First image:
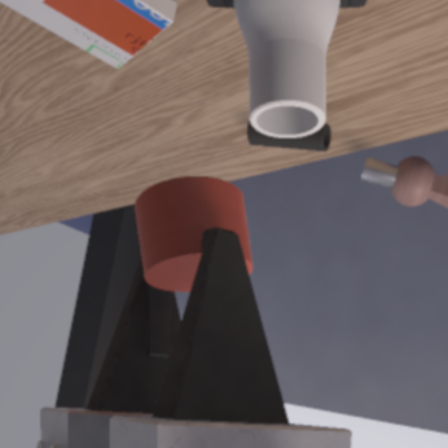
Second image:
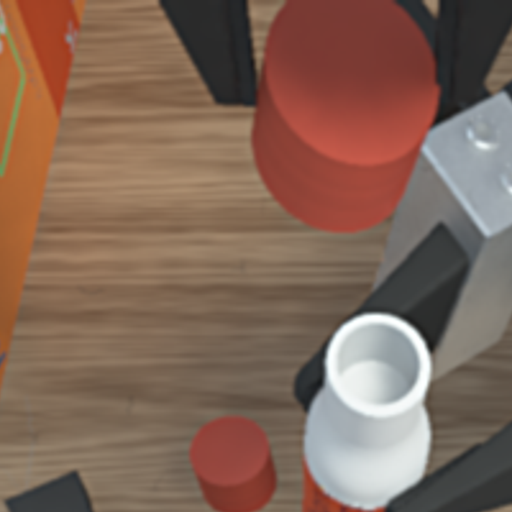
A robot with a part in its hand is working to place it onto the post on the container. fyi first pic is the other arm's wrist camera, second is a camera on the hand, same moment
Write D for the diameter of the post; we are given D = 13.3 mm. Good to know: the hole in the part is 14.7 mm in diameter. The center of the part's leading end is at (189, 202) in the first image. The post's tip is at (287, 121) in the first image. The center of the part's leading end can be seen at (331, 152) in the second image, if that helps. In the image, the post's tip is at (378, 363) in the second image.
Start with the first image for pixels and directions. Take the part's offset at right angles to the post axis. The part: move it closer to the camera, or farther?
Farther
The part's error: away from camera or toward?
Toward the camera.
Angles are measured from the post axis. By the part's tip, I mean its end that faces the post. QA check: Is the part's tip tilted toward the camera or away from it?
The tip is tilted 5° away from the camera.
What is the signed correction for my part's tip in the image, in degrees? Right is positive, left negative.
7°
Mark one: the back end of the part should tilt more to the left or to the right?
left
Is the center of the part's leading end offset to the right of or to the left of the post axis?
Left
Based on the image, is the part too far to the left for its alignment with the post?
Yes
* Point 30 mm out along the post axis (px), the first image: (288, 299)
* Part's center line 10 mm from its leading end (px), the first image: (197, 261)
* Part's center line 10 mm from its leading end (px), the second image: (348, 88)
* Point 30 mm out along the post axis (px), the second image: (403, 201)
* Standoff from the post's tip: 14.8 mm
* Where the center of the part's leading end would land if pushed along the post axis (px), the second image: (327, 237)
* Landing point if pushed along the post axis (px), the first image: (187, 108)
